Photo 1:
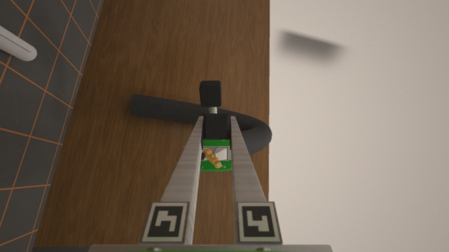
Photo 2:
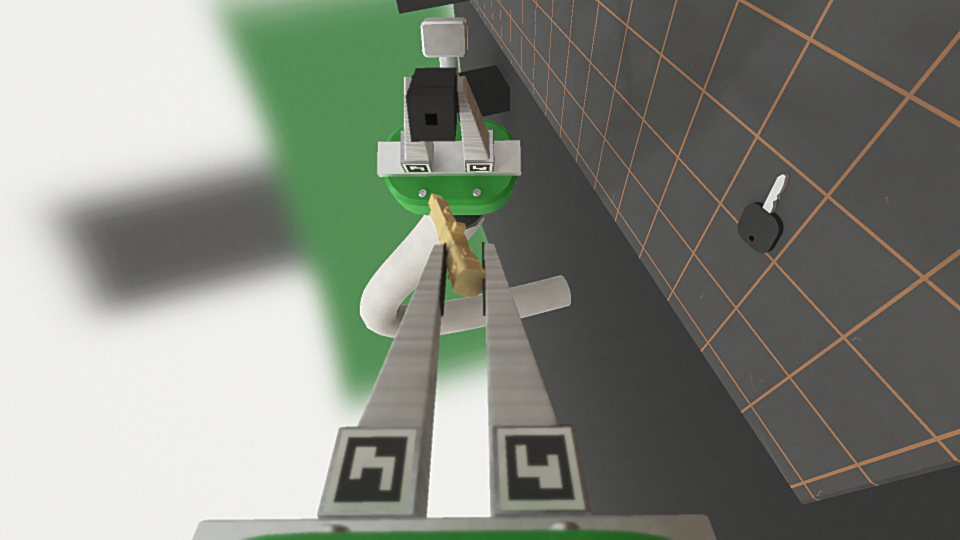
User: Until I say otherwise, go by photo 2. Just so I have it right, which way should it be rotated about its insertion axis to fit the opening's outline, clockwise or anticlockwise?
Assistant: Anticlockwise
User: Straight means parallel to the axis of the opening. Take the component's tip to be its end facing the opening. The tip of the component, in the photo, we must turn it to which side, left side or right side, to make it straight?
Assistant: right
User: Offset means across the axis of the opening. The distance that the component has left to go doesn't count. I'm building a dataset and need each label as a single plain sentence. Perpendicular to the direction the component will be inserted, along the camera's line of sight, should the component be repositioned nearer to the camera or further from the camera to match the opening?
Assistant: It should be repositioned nearer to the camera.
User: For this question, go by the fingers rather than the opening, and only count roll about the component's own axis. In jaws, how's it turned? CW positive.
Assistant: +23°
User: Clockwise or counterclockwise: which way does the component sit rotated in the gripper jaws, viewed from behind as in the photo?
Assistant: Clockwise
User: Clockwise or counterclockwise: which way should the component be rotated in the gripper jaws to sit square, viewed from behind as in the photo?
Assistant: Counterclockwise
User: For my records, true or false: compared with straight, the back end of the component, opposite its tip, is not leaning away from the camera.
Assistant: True
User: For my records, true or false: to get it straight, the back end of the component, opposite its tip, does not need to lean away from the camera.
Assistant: False
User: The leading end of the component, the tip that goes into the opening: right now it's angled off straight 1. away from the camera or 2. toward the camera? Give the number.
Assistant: 1
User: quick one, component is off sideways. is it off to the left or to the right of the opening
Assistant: to the right
